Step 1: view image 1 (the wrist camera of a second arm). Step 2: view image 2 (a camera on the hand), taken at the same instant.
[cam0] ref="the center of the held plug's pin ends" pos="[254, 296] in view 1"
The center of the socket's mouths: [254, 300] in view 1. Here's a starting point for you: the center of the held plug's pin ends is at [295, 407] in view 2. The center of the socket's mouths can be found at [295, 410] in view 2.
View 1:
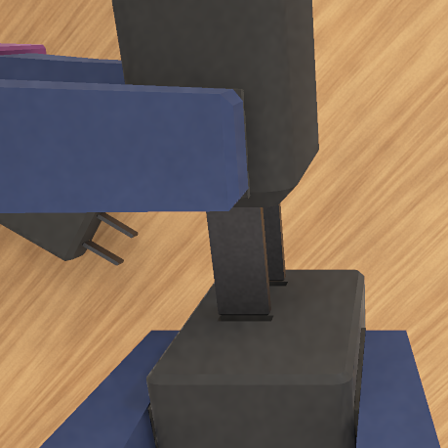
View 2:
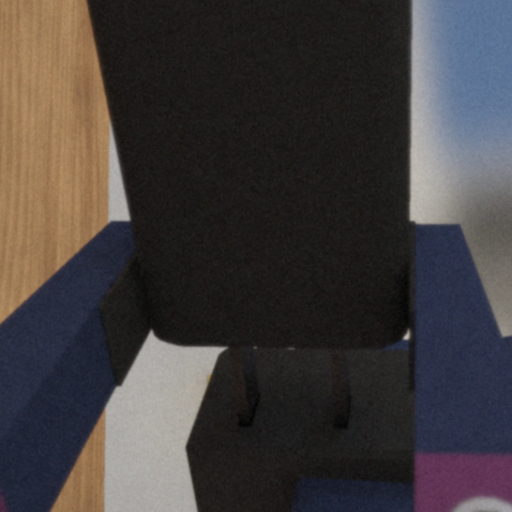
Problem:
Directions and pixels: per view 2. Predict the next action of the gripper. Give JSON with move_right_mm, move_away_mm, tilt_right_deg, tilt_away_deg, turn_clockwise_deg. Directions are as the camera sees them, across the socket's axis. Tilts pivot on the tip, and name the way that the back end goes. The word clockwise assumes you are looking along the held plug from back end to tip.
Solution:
{"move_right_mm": 0.0, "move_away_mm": 0.0, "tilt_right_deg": 0, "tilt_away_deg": 0, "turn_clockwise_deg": 0}
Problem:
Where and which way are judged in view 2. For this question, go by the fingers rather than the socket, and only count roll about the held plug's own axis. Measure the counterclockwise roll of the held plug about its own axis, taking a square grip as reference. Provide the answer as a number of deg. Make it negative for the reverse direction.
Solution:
0
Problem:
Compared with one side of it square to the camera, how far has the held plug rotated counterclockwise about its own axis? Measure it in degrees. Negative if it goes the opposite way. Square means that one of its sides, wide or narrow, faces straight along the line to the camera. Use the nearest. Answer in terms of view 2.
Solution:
-11
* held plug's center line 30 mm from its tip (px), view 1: [231, 48]
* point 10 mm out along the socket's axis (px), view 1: [247, 226]
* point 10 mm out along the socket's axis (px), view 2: [290, 351]
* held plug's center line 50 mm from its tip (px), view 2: [263, 40]
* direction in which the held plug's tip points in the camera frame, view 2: [0.00, 0.87, 0.49]
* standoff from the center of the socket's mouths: 0.5 mm
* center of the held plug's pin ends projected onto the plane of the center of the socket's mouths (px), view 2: [295, 410]
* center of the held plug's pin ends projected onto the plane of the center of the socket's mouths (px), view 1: [255, 300]
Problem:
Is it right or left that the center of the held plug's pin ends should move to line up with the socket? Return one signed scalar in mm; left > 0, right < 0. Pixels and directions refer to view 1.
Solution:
0.0
